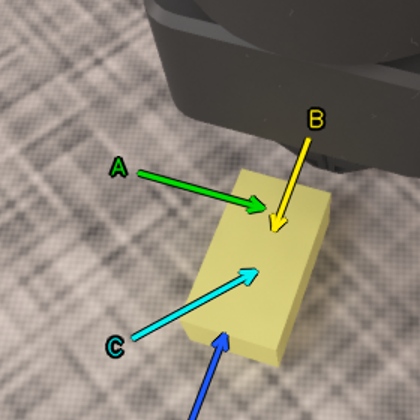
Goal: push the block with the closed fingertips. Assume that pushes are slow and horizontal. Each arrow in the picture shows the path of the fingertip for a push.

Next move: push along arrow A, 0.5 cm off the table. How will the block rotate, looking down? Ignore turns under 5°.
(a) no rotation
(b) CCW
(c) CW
c

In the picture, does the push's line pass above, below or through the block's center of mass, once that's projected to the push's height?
Above it

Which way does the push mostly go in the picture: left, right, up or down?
right

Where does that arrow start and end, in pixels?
From [139, 173] to [262, 207]
